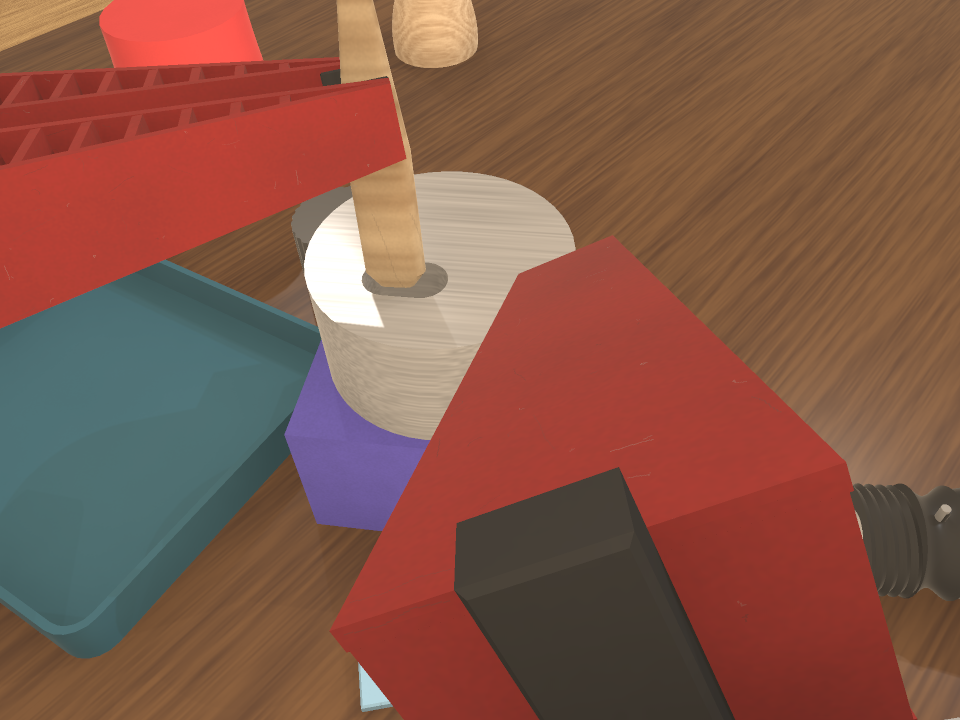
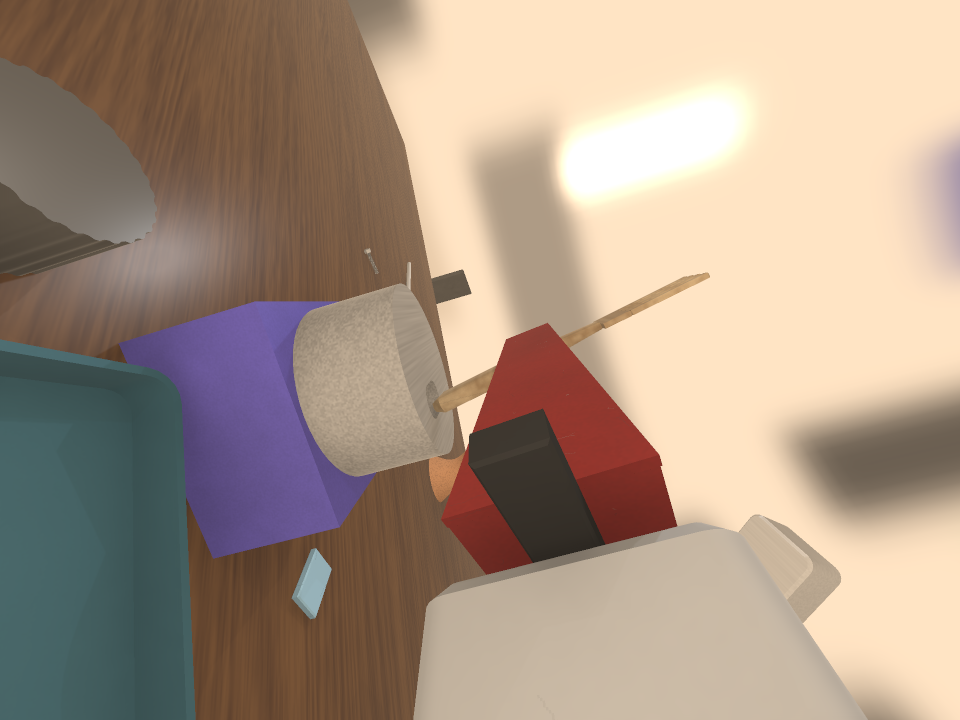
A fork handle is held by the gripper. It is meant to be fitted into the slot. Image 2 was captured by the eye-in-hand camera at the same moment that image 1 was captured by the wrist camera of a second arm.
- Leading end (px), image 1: (397, 283)
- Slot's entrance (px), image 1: (404, 278)
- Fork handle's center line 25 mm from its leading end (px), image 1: (384, 194)
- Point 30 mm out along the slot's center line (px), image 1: (391, 184)
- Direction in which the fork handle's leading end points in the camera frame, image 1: [0.07, 0.81, 0.58]
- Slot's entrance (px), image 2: (433, 398)
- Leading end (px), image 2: (436, 405)
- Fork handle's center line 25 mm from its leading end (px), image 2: (490, 379)
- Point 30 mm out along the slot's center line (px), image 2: (503, 380)
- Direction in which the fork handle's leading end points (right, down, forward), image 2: [-0.88, 0.45, 0.17]
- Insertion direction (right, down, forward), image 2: [-0.96, 0.27, 0.08]
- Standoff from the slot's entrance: 0.1 cm
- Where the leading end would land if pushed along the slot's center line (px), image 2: (435, 406)
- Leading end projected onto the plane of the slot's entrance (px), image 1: (398, 285)
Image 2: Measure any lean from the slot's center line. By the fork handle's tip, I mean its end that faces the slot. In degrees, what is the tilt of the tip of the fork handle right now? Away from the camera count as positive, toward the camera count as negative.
+6.5°
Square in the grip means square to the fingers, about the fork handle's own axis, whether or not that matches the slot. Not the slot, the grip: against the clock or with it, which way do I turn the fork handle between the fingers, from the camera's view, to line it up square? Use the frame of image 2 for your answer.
against
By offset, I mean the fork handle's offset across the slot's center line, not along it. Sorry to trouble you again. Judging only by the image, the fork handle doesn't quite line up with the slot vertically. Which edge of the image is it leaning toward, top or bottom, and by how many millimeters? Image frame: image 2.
Bottom, 3 mm
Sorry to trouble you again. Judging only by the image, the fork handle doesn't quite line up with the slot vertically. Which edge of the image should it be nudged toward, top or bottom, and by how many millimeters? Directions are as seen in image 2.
Top, 3 mm
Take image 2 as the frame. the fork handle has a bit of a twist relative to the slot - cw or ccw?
cw
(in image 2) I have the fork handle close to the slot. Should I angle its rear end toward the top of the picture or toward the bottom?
Bottom
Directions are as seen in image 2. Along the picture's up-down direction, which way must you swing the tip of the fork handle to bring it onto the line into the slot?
Upward
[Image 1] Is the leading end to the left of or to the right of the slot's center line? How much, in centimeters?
Left, 0.2 cm
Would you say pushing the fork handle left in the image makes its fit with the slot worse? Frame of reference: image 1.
Yes
